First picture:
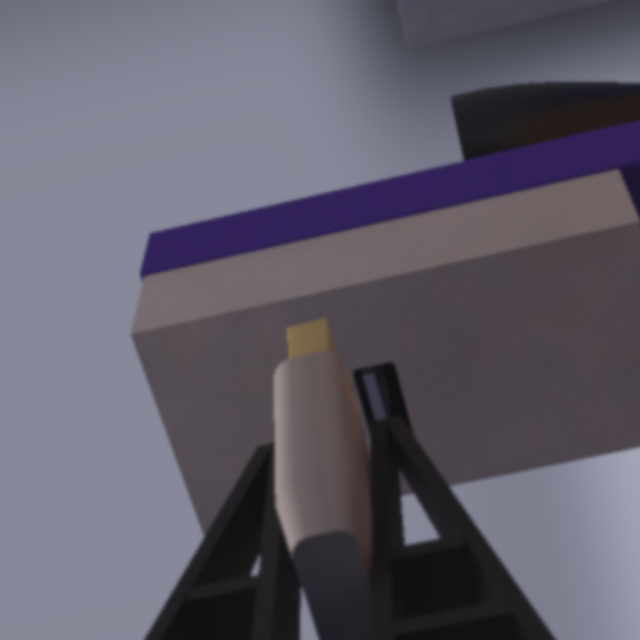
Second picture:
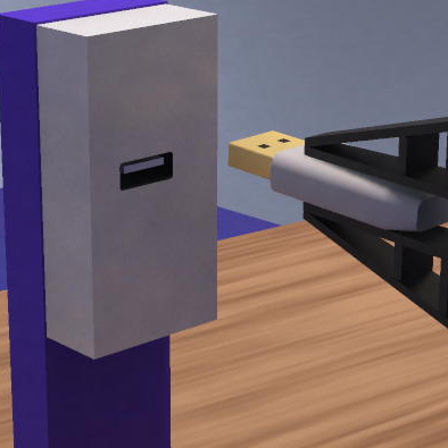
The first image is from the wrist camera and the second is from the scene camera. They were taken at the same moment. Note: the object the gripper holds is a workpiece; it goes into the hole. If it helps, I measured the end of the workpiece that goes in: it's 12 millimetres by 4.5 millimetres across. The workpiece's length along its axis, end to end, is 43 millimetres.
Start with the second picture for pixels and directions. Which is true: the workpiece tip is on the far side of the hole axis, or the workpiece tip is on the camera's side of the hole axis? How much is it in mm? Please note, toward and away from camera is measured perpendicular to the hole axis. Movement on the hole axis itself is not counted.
Far side, 11.7 mm

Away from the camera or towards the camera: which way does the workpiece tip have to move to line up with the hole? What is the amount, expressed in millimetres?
Towards, 11.7 mm
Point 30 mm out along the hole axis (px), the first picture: x=393, y=562

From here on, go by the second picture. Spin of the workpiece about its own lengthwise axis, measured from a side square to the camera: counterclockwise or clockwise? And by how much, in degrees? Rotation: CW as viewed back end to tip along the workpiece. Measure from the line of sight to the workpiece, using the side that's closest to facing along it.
Counterclockwise, 23.2 degrees
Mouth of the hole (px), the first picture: x=384, y=409
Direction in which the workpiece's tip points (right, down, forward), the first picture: [-0.04, -0.41, 0.91]

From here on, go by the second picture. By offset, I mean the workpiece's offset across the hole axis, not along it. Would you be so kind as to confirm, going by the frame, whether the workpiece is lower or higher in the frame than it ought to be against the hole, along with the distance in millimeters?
Higher, 9.5 mm

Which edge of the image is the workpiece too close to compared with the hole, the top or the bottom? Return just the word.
top

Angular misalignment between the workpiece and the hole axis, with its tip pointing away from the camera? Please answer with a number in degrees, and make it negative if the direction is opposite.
-4.7

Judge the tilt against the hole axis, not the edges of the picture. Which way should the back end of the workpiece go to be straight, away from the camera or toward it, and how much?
Toward the camera, 4.7 degrees.
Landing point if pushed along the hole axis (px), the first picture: x=321, y=315
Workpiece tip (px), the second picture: x=250, y=147
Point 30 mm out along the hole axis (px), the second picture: x=259, y=207
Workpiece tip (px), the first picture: x=320, y=369
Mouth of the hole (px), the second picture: x=146, y=171
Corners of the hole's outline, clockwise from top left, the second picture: x=119, y=163, x=172, y=151, x=173, y=178, x=120, y=191
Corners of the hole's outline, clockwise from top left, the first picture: x=351, y=370, x=394, y=360, x=417, y=446, x=375, y=455
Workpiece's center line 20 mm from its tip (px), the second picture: x=334, y=175

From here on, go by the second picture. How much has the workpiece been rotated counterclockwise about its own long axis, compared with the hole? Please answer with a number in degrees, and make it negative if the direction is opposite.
0.0
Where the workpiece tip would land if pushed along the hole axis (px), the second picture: x=205, y=135

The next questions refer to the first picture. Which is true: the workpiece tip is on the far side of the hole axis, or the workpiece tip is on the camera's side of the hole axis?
Camera's side

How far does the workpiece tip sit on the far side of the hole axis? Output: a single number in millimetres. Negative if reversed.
-13.2

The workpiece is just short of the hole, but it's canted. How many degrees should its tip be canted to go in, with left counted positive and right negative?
-2.6°

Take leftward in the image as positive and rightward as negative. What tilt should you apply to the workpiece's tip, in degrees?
-2.6°
